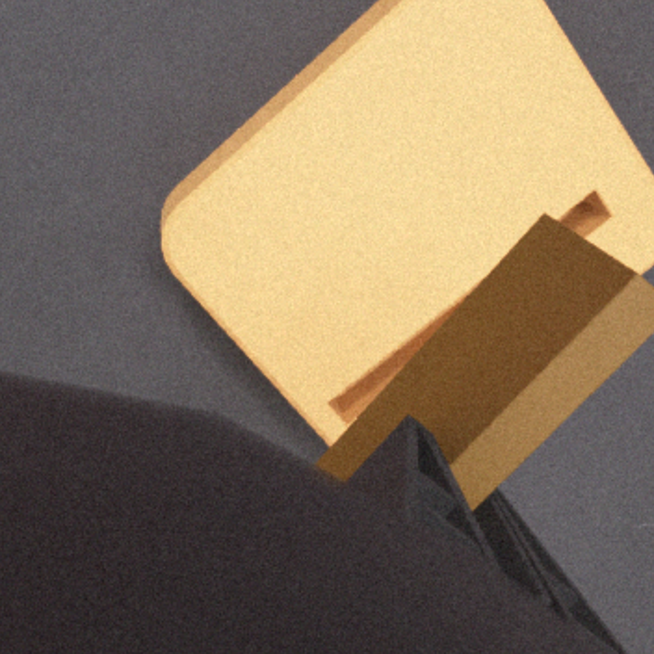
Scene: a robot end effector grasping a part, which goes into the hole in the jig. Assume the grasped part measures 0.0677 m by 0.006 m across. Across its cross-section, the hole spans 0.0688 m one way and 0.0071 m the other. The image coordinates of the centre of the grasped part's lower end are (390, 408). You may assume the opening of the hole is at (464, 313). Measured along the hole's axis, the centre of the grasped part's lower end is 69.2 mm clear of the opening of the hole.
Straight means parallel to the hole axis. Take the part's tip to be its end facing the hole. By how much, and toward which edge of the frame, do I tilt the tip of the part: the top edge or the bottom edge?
3° toward the top edge

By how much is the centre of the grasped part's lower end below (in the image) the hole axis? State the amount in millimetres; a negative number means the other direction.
-8

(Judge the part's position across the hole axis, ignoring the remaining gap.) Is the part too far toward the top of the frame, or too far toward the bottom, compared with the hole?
Too far toward the top

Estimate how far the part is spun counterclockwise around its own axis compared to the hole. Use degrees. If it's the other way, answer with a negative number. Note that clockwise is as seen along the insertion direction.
11

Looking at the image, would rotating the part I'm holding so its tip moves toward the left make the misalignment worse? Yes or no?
No

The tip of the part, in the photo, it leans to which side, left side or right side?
right

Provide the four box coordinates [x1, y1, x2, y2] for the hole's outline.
[327, 190, 612, 425]

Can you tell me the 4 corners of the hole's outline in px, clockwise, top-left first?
(327, 404), (595, 190), (612, 216), (346, 425)

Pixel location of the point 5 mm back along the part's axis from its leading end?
(395, 420)

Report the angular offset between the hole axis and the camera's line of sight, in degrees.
24°

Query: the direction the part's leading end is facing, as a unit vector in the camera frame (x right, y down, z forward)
[0.04, -0.43, 0.90]

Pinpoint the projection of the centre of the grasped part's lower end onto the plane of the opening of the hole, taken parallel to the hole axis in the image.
(322, 281)

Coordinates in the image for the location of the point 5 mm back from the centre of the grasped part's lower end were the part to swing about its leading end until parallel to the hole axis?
(398, 421)
